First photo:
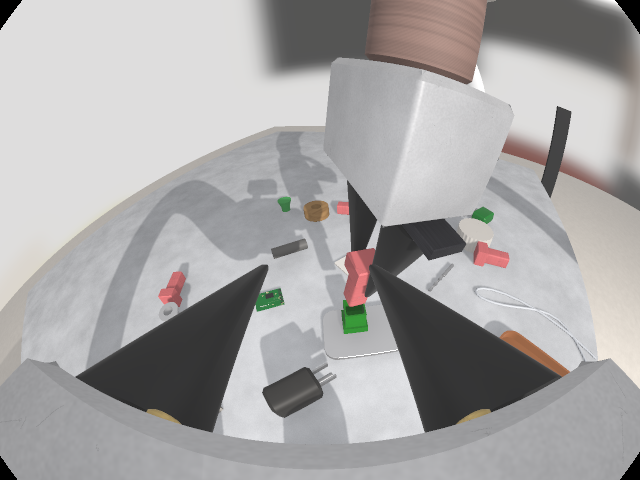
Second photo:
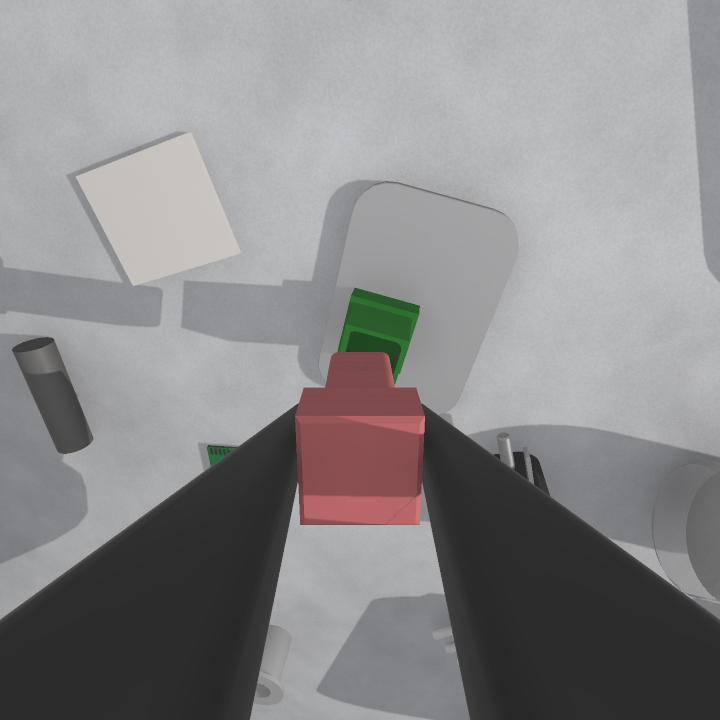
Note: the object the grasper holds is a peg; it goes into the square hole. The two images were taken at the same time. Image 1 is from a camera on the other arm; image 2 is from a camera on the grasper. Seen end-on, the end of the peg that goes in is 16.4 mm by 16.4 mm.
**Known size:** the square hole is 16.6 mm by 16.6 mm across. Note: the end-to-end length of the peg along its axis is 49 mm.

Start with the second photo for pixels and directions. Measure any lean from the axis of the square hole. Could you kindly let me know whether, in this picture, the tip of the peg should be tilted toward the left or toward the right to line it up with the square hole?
The tip should be tilted toward the right.
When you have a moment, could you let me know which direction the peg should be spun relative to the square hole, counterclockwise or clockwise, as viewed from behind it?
Clockwise
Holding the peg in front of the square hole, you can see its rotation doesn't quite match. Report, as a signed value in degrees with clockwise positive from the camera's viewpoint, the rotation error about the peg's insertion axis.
-14.2 degrees
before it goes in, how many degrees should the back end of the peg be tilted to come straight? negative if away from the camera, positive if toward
-10.0°
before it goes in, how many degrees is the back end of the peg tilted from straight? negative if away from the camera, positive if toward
+10.0°
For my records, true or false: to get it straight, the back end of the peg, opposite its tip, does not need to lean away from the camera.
False
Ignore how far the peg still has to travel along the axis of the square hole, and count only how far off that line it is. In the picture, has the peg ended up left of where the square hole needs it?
Yes
